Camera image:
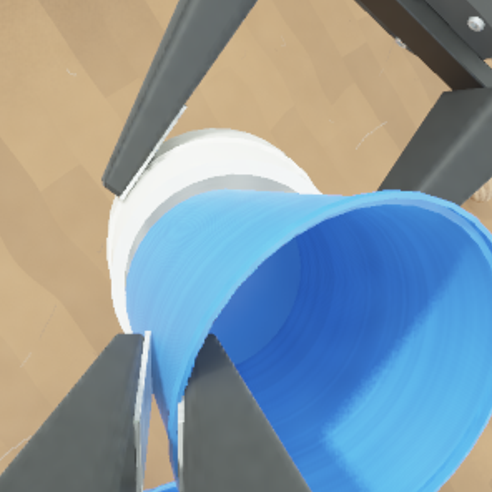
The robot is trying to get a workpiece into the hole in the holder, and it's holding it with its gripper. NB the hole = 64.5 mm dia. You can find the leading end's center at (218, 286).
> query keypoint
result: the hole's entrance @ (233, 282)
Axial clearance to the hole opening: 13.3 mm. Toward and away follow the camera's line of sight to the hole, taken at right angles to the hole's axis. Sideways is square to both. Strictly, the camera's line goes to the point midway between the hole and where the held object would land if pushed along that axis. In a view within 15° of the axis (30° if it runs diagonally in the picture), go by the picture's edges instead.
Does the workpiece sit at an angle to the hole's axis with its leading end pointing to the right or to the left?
left
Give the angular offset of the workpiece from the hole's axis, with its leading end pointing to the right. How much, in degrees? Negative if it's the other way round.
-17
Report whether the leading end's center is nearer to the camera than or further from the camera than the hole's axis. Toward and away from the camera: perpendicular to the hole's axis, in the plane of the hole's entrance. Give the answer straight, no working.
nearer
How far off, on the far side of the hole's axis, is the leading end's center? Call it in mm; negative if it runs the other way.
-6
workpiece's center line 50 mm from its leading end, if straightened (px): (249, 373)
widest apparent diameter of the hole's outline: 216 px
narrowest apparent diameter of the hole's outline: 198 px
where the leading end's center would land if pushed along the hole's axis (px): (212, 269)
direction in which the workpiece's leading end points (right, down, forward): [-0.42, -0.38, 0.83]
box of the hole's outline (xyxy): [124, 174, 337, 376]
